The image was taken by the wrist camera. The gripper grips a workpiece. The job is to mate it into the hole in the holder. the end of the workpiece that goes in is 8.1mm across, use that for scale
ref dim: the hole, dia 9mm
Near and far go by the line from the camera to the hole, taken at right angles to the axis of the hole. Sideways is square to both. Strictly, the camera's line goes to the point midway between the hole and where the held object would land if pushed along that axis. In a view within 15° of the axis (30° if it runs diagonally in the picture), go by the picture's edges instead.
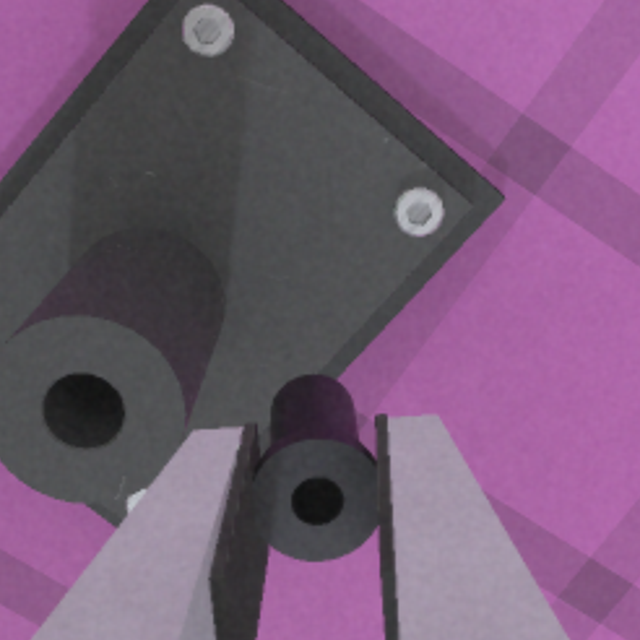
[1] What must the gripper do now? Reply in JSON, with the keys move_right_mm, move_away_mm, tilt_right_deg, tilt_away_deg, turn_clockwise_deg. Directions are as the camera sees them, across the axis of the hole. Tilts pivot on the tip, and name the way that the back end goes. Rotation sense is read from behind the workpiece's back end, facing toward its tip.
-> {"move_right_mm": -22.0, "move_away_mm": 14.9, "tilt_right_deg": -3, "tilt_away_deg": 2, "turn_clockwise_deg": 0}
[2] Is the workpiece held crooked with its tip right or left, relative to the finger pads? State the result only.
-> Left
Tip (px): (312, 413)
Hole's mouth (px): (83, 412)
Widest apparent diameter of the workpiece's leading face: 84 px
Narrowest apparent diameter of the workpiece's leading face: 77 px
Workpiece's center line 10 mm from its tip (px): (315, 462)
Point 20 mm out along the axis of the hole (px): (27, 507)
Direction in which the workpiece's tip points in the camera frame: [-0.07, -0.24, 0.97]
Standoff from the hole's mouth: 14 mm
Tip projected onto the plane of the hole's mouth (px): (318, 357)
